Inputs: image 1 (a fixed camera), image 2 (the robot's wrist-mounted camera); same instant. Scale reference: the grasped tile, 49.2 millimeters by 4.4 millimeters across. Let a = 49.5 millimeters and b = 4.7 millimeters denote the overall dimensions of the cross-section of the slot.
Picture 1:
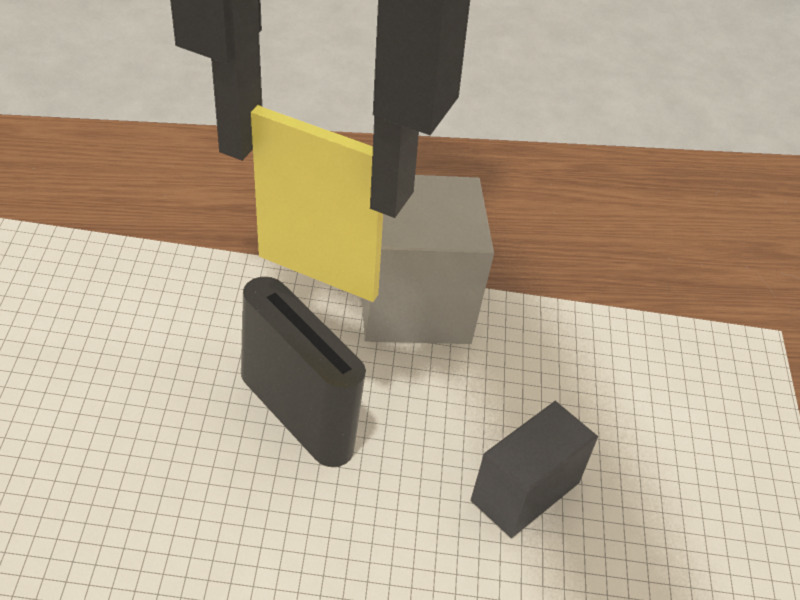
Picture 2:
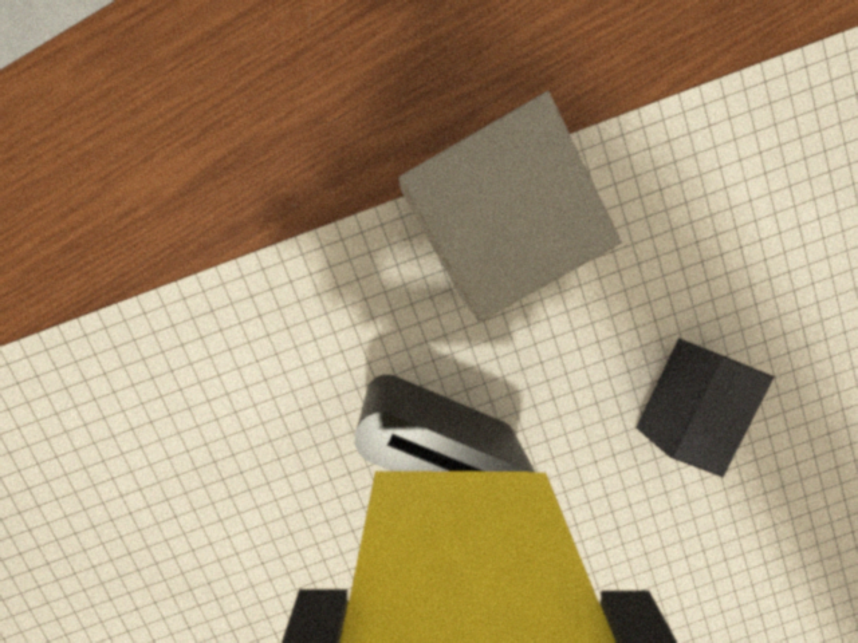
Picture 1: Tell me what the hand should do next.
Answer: Swing the grasped tile's tail end 4 degrees right and 2 degrees away from the camera, pivoting on its leading end. Roll it 24 degrees clockwise, as seen from its tail end. Move the grasped tile 2 mm left and 7 mm towards the camera. Then slide it straight in.
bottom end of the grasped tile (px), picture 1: (318, 275)
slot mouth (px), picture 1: (308, 332)
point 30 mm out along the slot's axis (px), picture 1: (312, 277)
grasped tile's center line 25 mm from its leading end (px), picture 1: (318, 228)
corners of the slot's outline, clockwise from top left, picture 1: (265, 296), (275, 292), (352, 369), (342, 374)
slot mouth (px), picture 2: (457, 467)
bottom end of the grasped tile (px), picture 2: (460, 477)
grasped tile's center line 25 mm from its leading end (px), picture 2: (465, 527)
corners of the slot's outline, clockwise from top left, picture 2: (392, 433), (526, 488), (520, 500), (386, 445)
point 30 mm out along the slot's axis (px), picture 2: (466, 511)
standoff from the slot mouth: 24 mm
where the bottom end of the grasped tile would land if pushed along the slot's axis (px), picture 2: (453, 446)
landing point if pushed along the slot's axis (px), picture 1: (313, 319)
